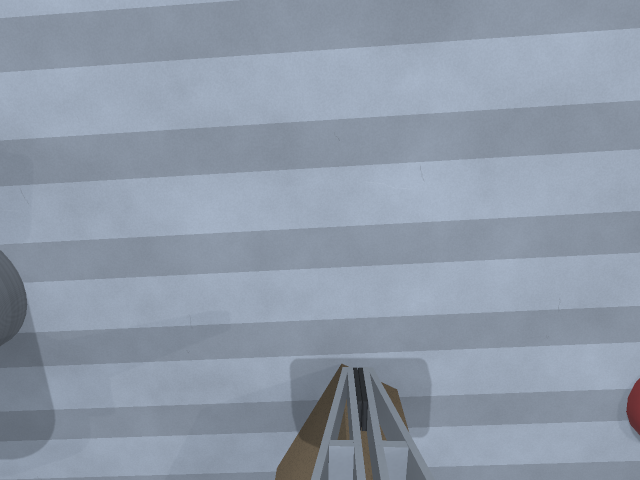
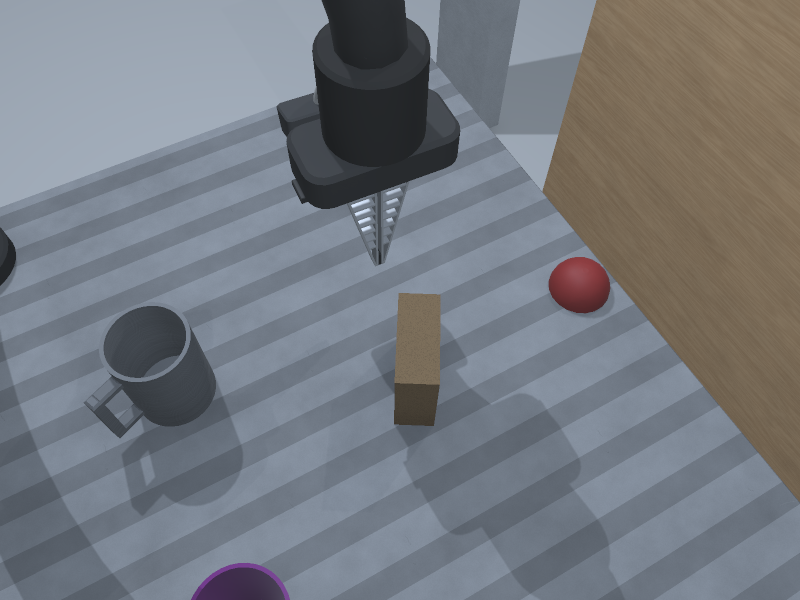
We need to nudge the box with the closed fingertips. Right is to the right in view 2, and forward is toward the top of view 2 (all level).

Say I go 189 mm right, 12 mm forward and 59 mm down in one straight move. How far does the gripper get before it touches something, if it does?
About 182 mm
